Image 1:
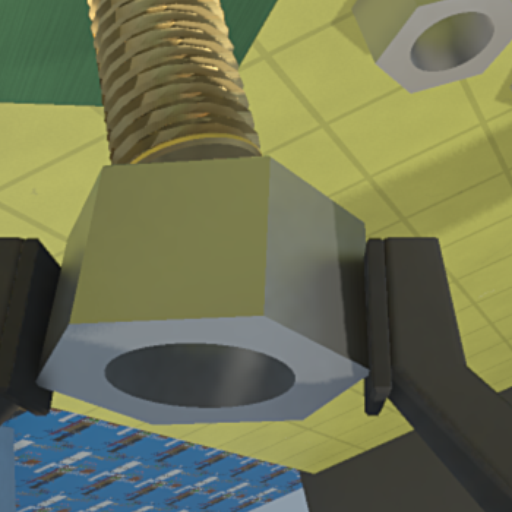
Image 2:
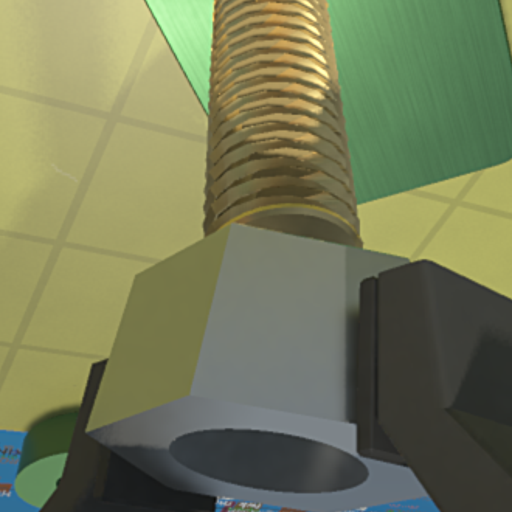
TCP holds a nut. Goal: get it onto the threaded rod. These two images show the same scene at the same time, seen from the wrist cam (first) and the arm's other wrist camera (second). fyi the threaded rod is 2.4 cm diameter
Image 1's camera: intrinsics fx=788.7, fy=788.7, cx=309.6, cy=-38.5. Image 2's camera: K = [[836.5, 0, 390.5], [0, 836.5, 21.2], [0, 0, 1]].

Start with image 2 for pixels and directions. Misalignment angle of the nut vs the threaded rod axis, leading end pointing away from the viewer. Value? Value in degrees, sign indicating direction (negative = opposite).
-10
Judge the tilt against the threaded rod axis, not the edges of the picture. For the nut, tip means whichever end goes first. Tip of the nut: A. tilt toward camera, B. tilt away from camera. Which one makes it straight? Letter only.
B
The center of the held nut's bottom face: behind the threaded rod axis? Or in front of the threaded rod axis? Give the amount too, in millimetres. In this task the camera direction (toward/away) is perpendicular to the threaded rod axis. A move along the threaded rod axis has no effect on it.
in front, 1.1 mm
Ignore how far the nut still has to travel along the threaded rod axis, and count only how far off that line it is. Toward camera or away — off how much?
1.1 mm toward the camera.
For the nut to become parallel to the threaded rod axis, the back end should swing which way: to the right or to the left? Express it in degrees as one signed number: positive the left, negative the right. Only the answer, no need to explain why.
-13
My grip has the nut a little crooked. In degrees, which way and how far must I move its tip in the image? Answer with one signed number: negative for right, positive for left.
13°
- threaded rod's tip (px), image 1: (192, 185)
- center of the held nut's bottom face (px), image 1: (214, 228)
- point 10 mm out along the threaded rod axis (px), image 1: (205, 245)
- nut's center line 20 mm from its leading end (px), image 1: (200, 374)
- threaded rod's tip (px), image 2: (284, 263)
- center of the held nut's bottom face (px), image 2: (296, 303)
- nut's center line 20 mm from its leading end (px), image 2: (269, 460)
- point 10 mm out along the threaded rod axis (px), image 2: (287, 323)
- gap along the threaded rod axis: 7.8 mm
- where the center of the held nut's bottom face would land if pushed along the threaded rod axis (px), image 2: (293, 257)
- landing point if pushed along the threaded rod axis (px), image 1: (204, 182)
